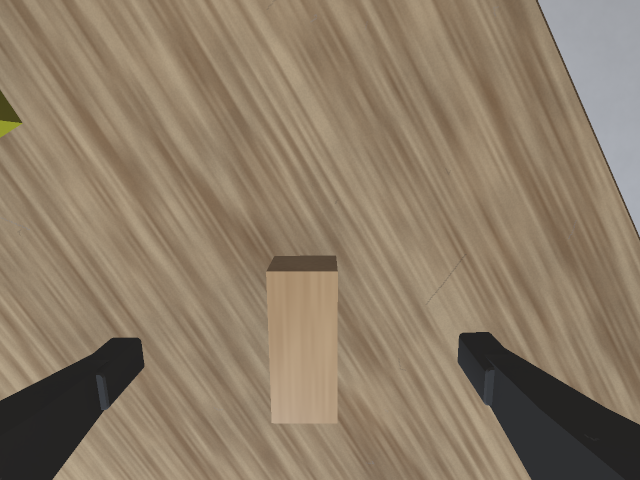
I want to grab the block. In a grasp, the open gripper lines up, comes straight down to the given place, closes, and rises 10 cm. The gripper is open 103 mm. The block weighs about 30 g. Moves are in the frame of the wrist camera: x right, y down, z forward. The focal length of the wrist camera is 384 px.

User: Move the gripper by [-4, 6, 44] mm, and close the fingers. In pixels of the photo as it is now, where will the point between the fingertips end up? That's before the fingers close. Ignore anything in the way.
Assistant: [296, 335]

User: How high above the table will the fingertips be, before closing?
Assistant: 15 mm

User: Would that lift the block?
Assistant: Yes.

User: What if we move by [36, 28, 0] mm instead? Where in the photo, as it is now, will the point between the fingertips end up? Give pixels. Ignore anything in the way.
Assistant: [407, 435]

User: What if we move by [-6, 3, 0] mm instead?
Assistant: [280, 358]

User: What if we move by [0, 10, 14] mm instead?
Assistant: [301, 366]
